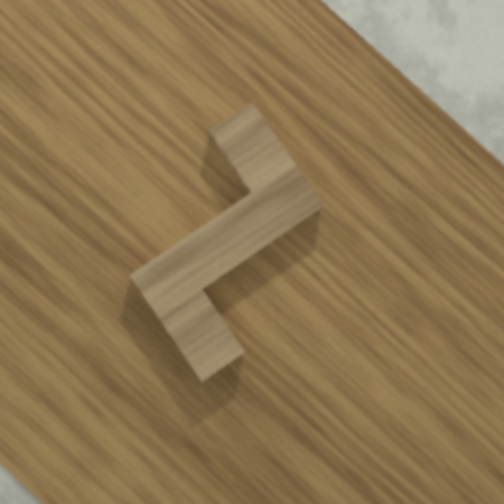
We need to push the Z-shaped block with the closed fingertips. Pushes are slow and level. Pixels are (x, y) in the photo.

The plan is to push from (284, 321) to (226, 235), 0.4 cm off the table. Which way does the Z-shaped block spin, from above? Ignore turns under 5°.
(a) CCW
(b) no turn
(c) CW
b
